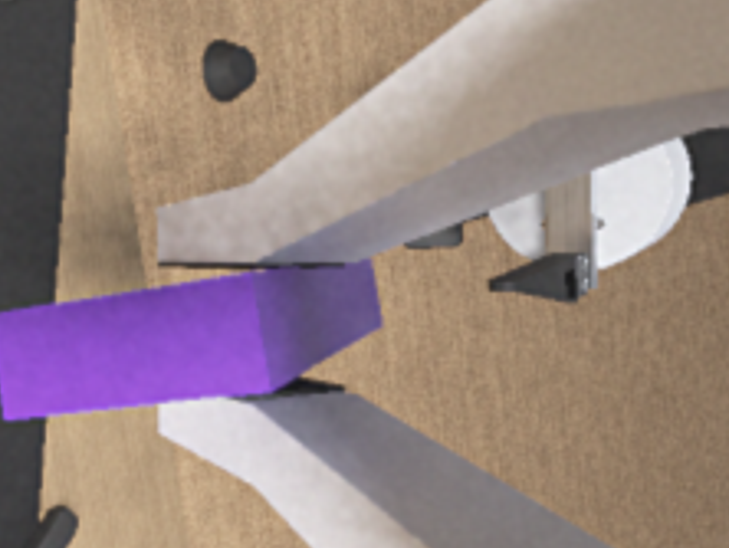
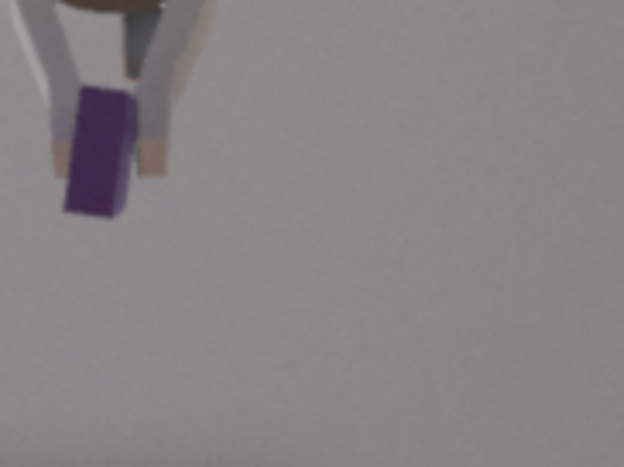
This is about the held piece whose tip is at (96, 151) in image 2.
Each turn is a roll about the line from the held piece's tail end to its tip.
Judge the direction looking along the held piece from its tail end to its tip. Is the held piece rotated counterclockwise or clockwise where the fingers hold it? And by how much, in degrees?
9° counterclockwise

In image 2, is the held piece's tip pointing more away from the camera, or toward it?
Toward

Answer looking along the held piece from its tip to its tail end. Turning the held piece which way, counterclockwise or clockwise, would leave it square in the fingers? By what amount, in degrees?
9° counterclockwise

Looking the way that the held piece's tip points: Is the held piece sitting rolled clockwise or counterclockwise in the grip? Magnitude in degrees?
9° counterclockwise
